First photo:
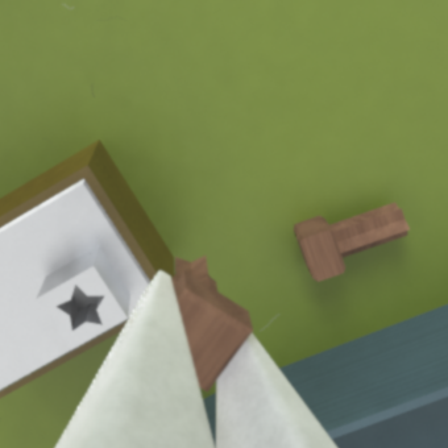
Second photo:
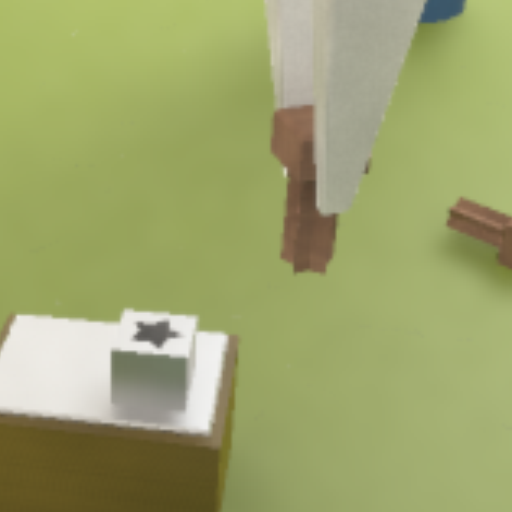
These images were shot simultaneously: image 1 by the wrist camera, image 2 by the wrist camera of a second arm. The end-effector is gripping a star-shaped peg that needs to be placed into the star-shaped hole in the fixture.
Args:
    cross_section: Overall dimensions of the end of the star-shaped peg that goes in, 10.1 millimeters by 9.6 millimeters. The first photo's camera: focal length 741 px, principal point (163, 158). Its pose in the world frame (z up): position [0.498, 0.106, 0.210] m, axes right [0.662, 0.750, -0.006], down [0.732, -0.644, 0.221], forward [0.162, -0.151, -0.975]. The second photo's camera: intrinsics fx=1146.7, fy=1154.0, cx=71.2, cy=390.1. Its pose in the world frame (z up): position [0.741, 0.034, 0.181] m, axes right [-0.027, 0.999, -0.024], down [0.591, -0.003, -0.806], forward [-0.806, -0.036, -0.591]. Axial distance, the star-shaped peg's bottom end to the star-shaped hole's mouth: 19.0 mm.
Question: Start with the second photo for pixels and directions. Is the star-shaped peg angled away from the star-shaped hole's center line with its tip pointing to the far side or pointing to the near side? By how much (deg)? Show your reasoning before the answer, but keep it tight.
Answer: Tip at (307, 263)
10 mm back along its center line: (312, 216)
If it were straight, that would be at (312, 216)
The difference has a component of 0.0 px to the near side
At about 2.48 px/mm, that's 0.0 / 2.48 = 0.0 mm
Its tail end leans asin(0.0 / 10) = 0° that way
Final answer: 0°
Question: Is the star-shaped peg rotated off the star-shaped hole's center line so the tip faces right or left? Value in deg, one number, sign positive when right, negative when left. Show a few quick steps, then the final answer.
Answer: Tip at (307, 263)
10 mm back along its center line: (312, 216)
If it were straight, that would be at (312, 216)
The difference has a component of 0.0 px right
At about 5.36 px/mm, that's 0.0 / 5.36 = 0.0 mm
Its tail end leans asin(0.0 / 10) = 0° that way
Final answer: 0
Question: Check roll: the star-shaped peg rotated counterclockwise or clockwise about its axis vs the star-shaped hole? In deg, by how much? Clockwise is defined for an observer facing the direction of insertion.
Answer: 26° counterclockwise
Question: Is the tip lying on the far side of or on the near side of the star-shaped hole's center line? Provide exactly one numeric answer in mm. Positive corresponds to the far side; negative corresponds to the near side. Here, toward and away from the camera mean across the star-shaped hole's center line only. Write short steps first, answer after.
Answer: The second photo: tip at (307, 263), star-shaped hole at (155, 332)
The first photo: tip at (191, 275), star-shaped hole at (82, 308)
Let g be the gap along the axis, d the offset away from the second photo's camera, and s the offset to the right in the second photo
s ≈ 29.5 mm
In the second photo it looks 14.1 mm out along the axis: 0.84 g + 0.55 d - 0.04 s = 14.1
In the first photo it looks -11.8 mm out along the axis: 0.42 g - 0.58 d - 0.69 s = -11.8
Solving: g = 18.9 mm, d = -1.1 mm
Final answer: -1.1
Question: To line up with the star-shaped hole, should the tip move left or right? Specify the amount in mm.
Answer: 29.5 mm left
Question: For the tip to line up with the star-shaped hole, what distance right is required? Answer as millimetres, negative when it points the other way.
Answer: -29.5
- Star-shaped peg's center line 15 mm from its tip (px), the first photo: (193, 306)
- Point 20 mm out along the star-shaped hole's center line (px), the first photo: (71, 348)
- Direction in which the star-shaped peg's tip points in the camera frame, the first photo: [0.01, -0.22, 0.98]
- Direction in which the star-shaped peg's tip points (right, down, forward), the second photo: [0.02, 0.81, 0.59]
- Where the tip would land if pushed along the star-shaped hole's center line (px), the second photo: (298, 344)
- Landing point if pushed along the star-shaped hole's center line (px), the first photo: (188, 244)
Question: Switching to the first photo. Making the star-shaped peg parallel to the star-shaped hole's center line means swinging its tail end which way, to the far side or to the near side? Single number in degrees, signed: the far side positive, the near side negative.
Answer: 0
